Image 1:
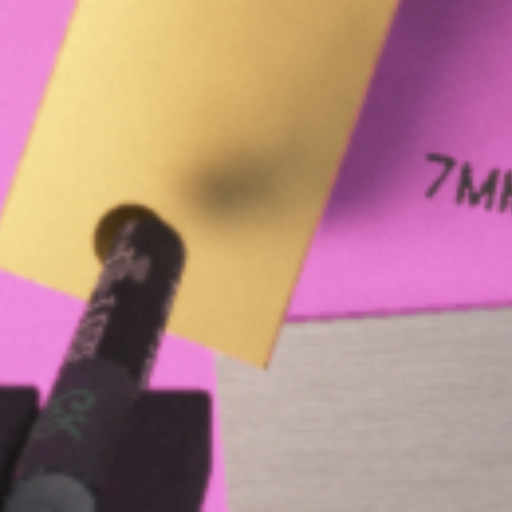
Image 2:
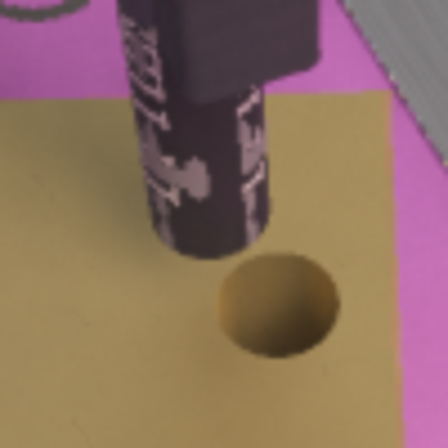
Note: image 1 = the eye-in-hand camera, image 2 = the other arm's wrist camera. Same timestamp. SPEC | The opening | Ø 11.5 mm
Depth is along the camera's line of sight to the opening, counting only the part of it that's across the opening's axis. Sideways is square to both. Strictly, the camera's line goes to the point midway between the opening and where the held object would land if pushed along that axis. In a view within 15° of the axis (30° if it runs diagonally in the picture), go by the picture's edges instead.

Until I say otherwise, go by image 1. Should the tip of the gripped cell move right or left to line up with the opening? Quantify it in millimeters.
3.0 mm left

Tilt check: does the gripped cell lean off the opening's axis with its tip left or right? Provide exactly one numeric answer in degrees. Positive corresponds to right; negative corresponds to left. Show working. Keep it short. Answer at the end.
Tip at x=149, y=253
30 mm back along its center line: x=89, y=416
If it were straight, that would be at x=84, y=413
The difference has a component of 6.3 px right
At about 8.98 px/mm, that's 6.3 / 8.98 = 0.7 mm
Its back end leans asin(0.7 / 30) = 1° that way, so its tip points left
Answer: -1

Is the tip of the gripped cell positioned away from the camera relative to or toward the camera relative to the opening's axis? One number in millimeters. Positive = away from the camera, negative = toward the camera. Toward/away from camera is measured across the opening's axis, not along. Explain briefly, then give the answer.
Image 1: tip at x=149, y=253, opening at x=131, y=241
Image 2: tip at x=210, y=213, opening at x=277, y=304
Let g be the gap along the axis, d the offset away from image 1's camera, and s the offset to the right in image 1
s ≈ 3.0 mm
In image 1 it looks 0.4 mm out along the axis: 0.54 g + 0.84 d - 0.01 s = 0.4
In image 2 it looks -5.4 mm across the axis (right is positive): 0.99 d + 0.1 s = -5.4
Solving: g = 9.8 mm, d = -5.8 mm
Answer: -5.8
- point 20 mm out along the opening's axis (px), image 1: x=91, y=332
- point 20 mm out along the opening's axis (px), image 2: x=270, y=171
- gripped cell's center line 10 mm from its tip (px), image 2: x=202, y=139
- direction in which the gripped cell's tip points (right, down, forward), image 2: [0.03, 0.43, 0.90]
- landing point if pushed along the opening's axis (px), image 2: x=217, y=275
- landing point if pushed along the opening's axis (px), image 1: x=165, y=213
